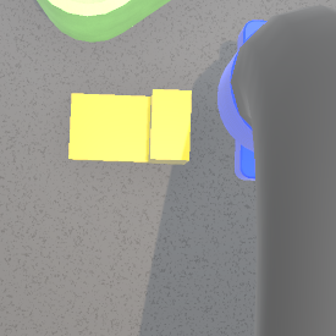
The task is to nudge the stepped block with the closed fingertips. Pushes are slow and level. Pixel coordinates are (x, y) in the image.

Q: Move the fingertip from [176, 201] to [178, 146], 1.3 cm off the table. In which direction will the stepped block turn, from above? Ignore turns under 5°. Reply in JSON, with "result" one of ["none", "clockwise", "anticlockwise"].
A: {"result": "anticlockwise"}
